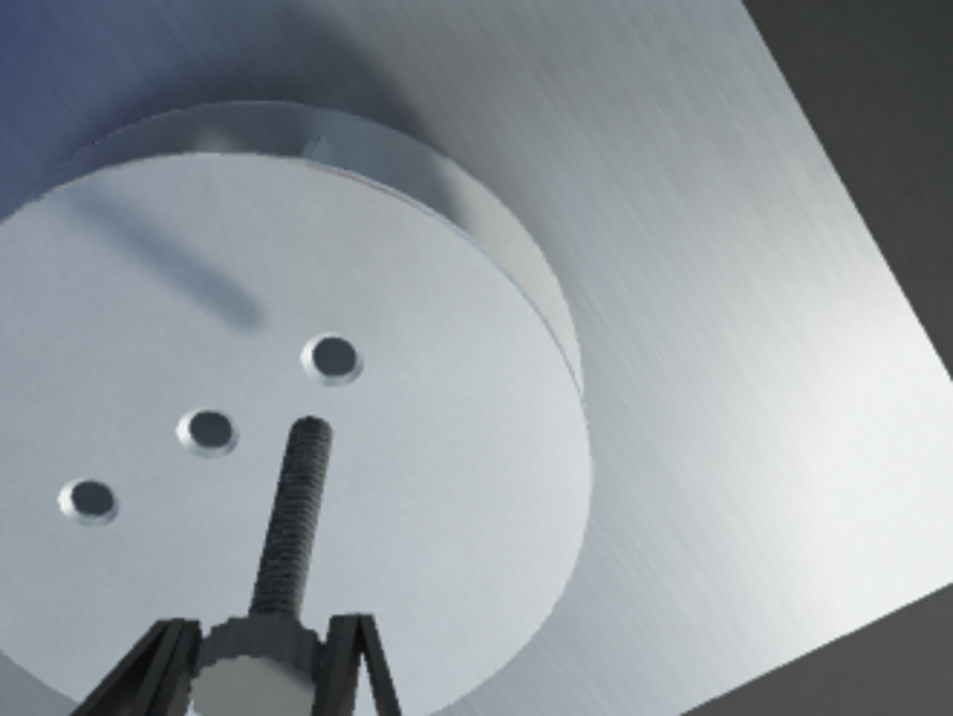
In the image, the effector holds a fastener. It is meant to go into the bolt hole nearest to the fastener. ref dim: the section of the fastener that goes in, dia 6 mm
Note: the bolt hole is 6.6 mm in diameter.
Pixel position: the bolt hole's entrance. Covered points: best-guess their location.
(333, 360)
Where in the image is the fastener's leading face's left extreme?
(291, 426)
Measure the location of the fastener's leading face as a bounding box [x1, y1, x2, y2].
[290, 415, 333, 447]
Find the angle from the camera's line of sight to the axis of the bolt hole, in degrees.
28.4
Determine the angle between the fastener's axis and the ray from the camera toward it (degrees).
42.4
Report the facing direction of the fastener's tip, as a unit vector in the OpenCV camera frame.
[-0.02, -0.55, 0.84]
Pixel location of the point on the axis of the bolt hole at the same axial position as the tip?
(320, 404)
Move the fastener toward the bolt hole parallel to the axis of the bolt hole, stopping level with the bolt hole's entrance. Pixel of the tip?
(325, 385)
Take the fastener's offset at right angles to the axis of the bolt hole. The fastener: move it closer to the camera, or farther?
Closer
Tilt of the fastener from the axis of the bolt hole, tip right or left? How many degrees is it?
2.8° left
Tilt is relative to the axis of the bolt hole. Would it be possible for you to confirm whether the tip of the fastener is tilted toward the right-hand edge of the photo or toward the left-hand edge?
It is tilted toward the left-hand edge.
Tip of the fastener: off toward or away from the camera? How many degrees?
Toward, 10.5°
